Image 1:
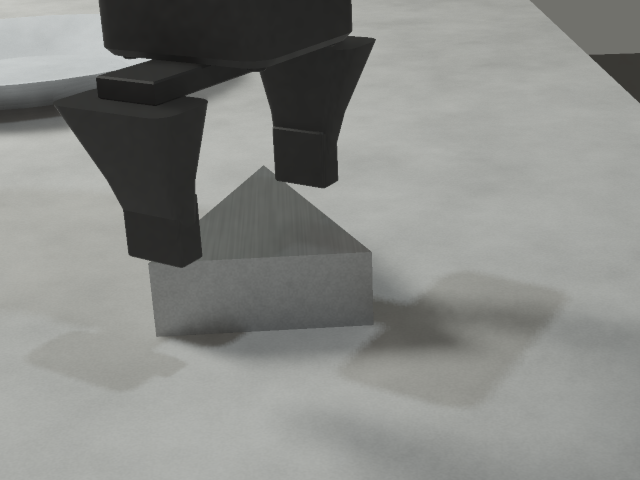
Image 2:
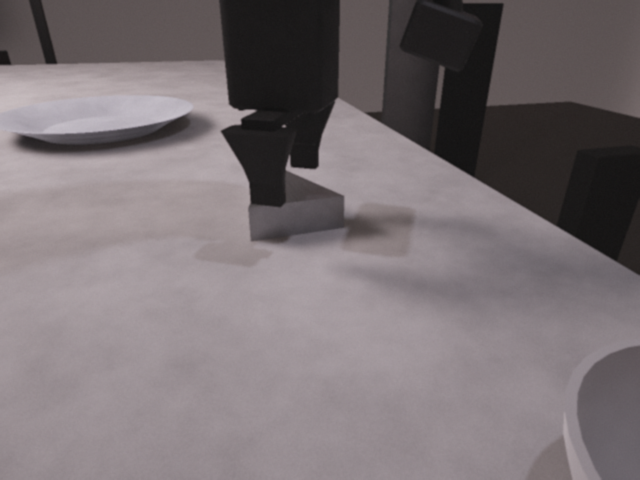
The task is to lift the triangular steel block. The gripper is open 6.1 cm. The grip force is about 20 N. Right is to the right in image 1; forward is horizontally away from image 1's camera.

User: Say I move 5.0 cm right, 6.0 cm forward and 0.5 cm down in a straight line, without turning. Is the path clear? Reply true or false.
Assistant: true
